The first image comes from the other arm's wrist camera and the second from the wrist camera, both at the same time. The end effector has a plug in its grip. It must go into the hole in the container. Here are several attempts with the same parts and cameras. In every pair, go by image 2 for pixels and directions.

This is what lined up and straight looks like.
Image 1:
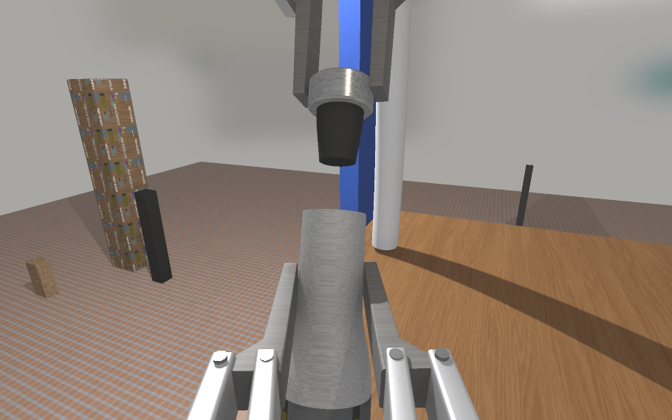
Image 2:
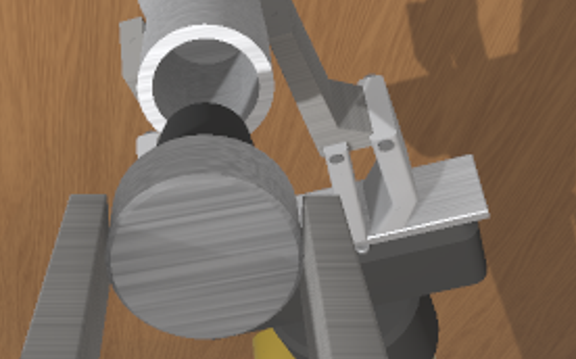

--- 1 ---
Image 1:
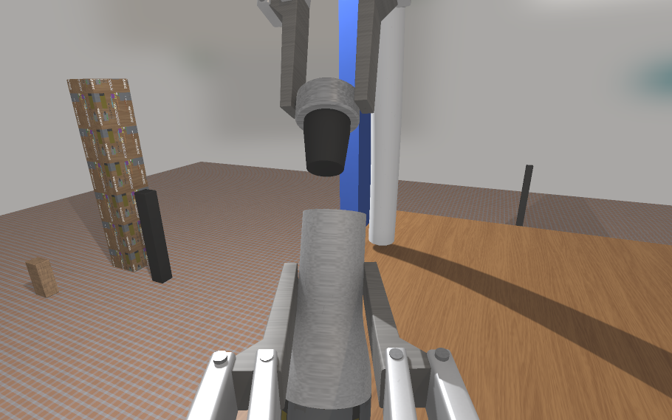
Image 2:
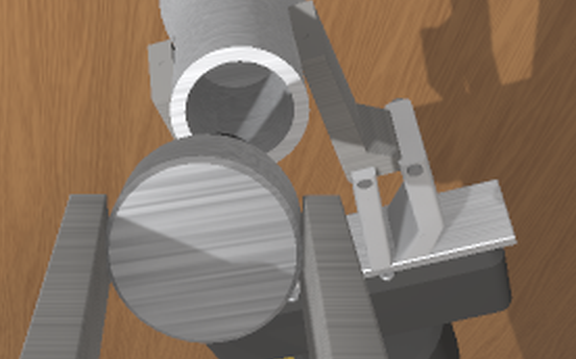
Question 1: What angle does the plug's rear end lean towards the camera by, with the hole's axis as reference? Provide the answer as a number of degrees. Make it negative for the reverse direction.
+11
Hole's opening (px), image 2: [239, 111]

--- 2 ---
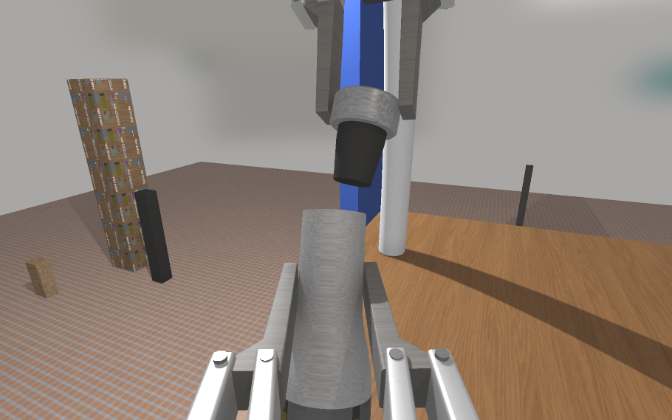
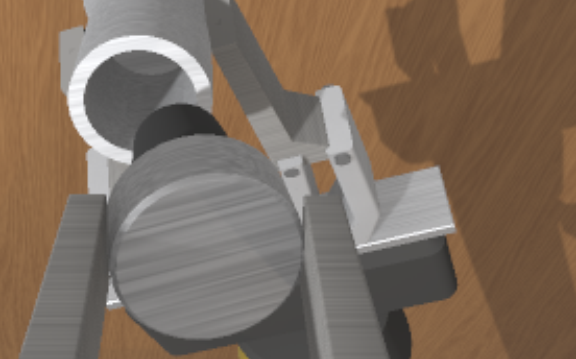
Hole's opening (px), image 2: [140, 102]

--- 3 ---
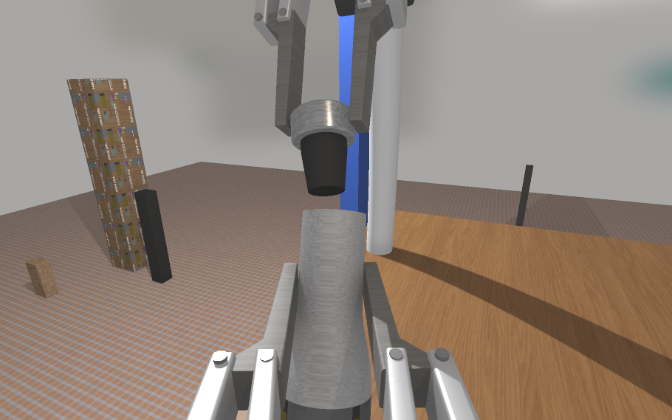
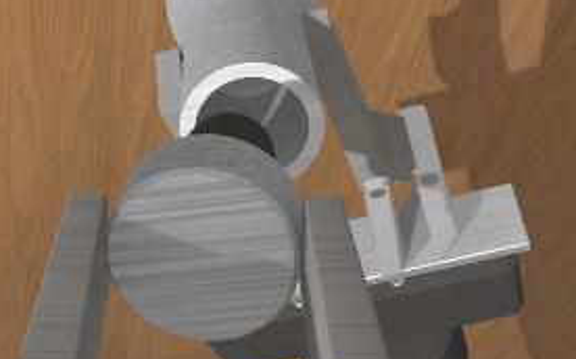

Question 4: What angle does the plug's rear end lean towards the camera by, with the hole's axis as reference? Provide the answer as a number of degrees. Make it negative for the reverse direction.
+4
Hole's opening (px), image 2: [252, 128]

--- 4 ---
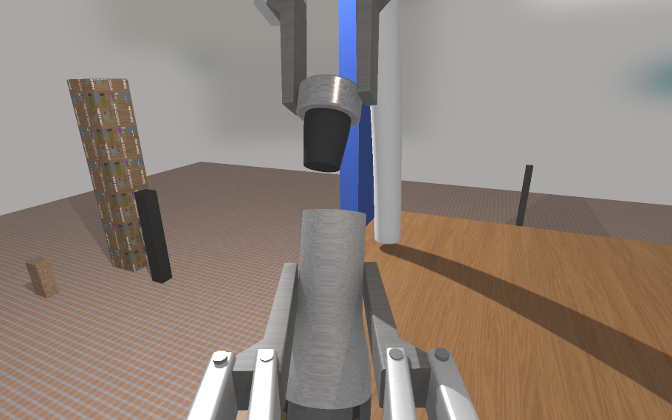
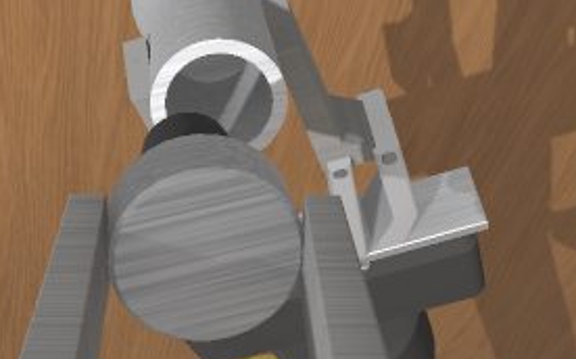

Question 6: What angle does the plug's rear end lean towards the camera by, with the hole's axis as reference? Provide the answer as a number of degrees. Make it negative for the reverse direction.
+2
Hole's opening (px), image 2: [219, 103]

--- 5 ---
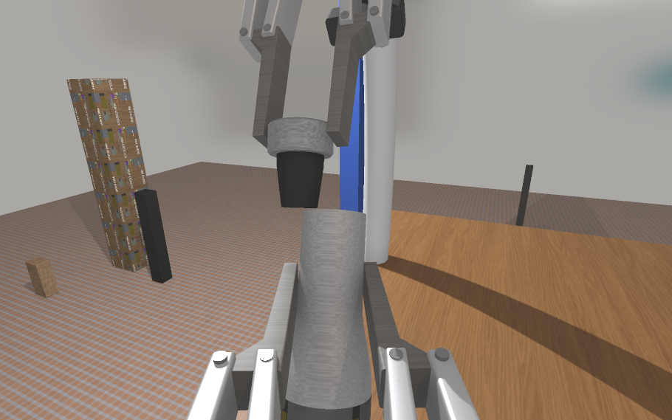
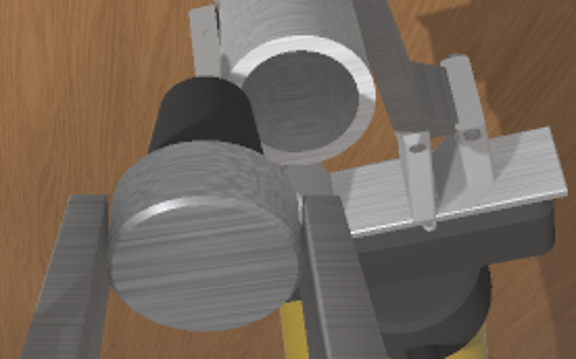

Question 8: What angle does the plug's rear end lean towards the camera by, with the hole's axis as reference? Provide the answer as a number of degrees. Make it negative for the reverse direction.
-6
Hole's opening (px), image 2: [298, 102]
